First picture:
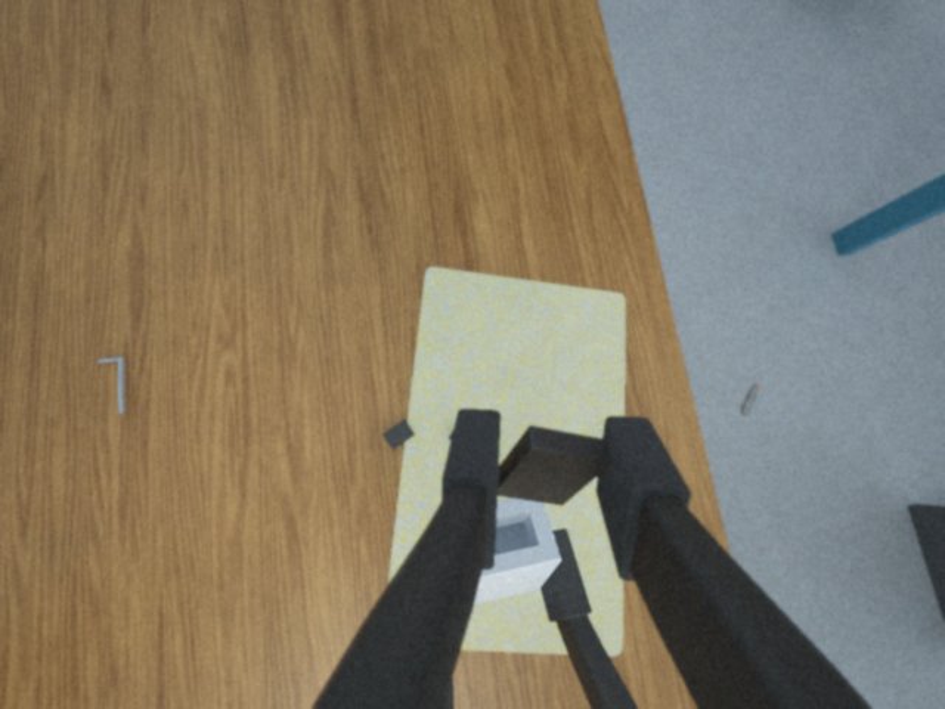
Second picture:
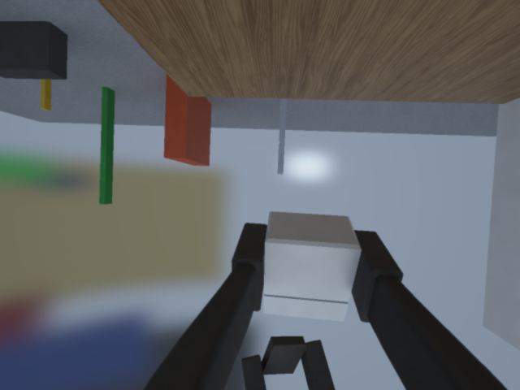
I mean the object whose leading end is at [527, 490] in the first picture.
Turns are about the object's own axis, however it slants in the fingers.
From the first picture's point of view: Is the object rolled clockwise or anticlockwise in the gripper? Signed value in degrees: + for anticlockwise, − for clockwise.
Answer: 2
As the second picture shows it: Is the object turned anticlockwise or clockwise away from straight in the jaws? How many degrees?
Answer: 2° clockwise
